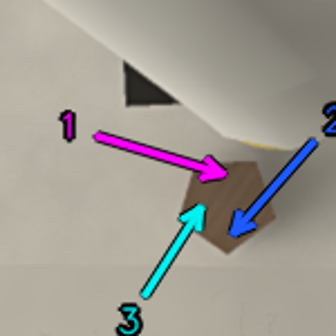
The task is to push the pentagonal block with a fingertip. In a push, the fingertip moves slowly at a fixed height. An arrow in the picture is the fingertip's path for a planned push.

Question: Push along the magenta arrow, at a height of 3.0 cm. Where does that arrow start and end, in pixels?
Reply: From [98, 136] to [222, 173]

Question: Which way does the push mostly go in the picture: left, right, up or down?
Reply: right

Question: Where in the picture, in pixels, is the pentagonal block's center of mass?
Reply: [228, 203]

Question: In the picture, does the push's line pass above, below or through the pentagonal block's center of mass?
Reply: Above it

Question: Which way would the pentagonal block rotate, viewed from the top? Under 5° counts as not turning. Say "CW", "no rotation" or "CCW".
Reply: CW
